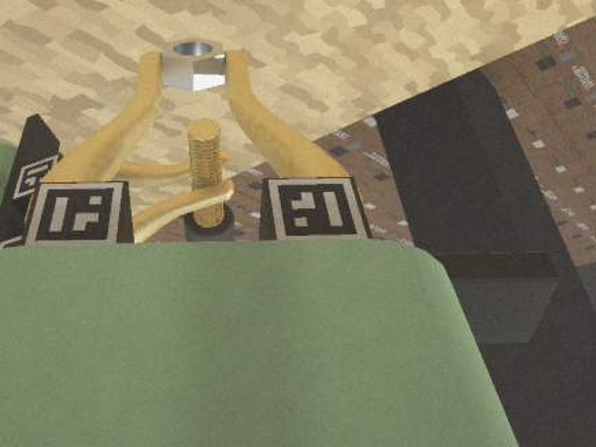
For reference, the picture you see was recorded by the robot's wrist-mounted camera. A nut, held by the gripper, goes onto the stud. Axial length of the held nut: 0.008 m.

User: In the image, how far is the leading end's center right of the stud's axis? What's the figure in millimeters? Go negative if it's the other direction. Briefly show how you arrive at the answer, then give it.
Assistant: Leading end at (193, 78), stud at (203, 128)
Gap along the axis ≈ 20.7 mm
Pushed straight on, it lands at (197, 135)
Its miss has a component of 6.9 px left
Scale that way ≈ 3.43 px/mm
Offset = 6.9 / 3.43 = 2.0 mm
Answer: -2.0
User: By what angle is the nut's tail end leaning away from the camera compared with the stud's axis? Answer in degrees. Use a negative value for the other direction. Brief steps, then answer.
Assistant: If it were straight, the nut would be seen about 54° from end-on
It's seen about 67° from end-on
Its tail end leans 67 - 54 = 13° farther from the camera, so its leading end points closer to the camera
Answer: +13
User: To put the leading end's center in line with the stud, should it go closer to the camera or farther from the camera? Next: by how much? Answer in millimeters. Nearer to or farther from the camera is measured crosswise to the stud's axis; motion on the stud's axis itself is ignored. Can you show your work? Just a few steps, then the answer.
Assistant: Leading end at (193, 78), stud at (203, 128)
Gap along the axis ≈ 20.7 mm
Pushed straight on, it lands at (197, 135)
Its miss has a component of 7.6 px closer to the camera
Scale that way ≈ 2.26 px/mm
Offset = 7.6 / 2.26 = 3.4 mm
Answer: Farther, 3.4 mm
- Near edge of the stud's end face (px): (204, 138)
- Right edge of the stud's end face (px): (220, 127)
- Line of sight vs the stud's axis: 49°
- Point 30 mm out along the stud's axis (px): (198, 42)
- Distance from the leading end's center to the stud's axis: 3.9 mm
